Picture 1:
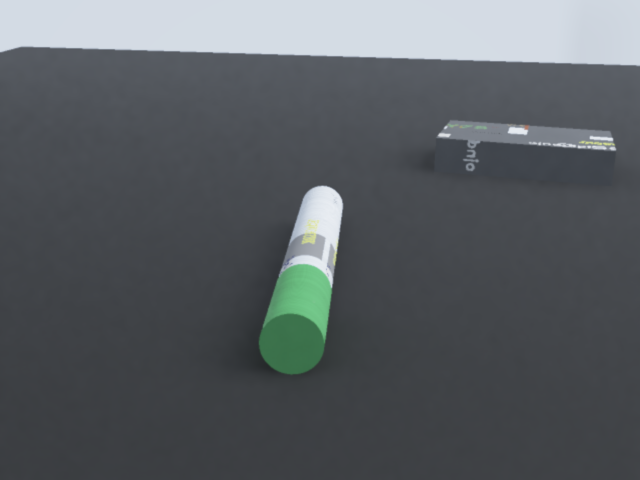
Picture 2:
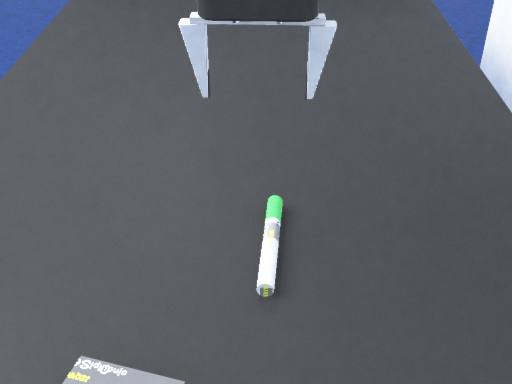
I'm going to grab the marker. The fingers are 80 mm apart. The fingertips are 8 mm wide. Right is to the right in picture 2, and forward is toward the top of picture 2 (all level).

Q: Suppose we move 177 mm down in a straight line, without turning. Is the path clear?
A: No
